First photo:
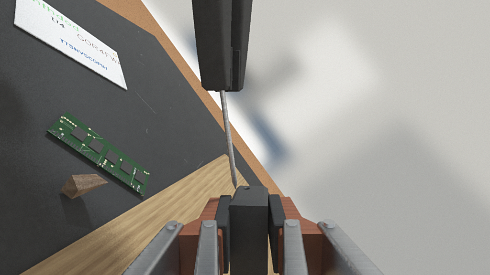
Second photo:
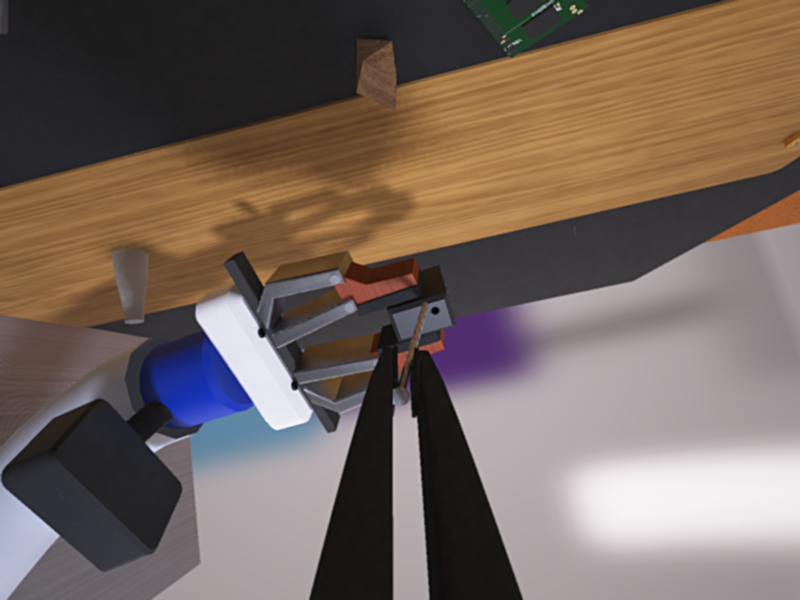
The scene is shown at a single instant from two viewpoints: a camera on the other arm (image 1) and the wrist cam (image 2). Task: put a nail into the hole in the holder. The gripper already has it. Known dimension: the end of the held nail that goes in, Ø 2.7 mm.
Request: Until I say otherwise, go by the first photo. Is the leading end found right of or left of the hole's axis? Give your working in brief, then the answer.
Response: Leading end at (235, 189), hole at (246, 188)
Gap along the axis ≈ 0.2 mm
Pushed straight in, it lands at (235, 189)
Its miss has a component of 11.0 px left
Scale that way ≈ 1.88 px/mm
Offset = 11.0 / 1.88 = 5.9 mm
=> left
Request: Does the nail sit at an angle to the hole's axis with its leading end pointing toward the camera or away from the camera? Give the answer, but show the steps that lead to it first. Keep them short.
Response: If it were straight, the nail would be seen about 74° from end-on
It's seen about 66° from end-on
Its back end leans 74 - 66 = 8° toward the camera, so its leading end points away from the camera
=> away
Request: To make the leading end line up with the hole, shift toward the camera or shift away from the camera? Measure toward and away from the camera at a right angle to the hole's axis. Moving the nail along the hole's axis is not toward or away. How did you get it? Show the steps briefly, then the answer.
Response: The first photo: leading end at (235, 189), hole at (246, 188)
The second photo: leading end at (425, 302), hole at (435, 310)
Let g be the gap along the axis, d the offset away from the first photo's camera, and s the offset to the right in the first photo
s ≈ -5.8 mm
In the first photo it looks -0.4 mm out along the axis: 0.96 g + 0.28 d + 0.01 s = -0.4
In the second photo it looks -3.2 mm across the axis (right is positive): 0.98 d + 0.21 s = -3.2
Solving: g = 0.2 mm, d = -2.0 mm
=> away
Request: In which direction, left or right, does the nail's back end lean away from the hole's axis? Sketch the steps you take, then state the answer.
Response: Leading end at (235, 189)
50 mm back along its center line: (222, 94)
If it were straight, that would be at (234, 93)
The difference has a component of 11.4 px left
At about 2.01 px/mm, that's 11.4 / 2.01 = 5.7 mm
Its back end leans asin(5.7 / 50) = 7° that way, so its leading end points right
=> left
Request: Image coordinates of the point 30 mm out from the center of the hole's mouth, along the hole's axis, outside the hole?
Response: (246, 132)
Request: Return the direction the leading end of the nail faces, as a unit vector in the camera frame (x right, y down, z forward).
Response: [0.12, 0.97, 0.23]
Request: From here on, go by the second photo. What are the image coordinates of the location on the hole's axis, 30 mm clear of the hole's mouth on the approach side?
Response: (442, 345)
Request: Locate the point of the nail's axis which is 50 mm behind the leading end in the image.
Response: (410, 357)
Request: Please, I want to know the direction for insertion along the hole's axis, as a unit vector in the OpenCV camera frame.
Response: [-0.02, -0.42, 0.91]
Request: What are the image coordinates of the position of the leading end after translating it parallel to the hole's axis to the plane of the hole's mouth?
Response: (425, 301)
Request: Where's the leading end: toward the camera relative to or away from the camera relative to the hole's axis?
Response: toward
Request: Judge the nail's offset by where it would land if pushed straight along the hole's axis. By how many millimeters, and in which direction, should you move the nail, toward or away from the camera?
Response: 5.2 mm away from the camera
